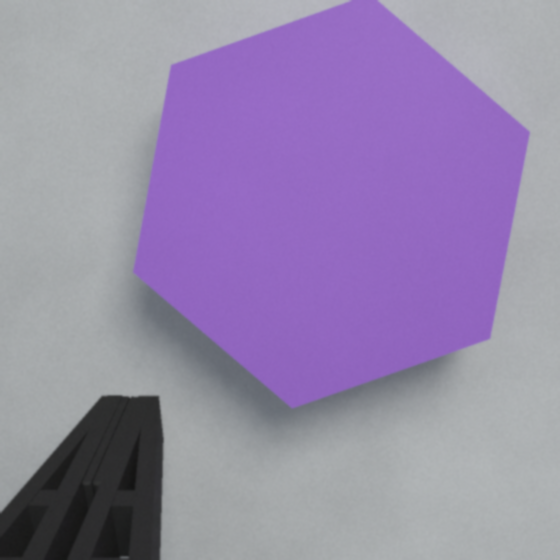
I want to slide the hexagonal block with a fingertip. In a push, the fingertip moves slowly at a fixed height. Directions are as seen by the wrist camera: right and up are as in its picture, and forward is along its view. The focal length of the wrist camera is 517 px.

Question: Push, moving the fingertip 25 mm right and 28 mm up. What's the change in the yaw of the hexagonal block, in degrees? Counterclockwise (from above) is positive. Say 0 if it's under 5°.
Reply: 0
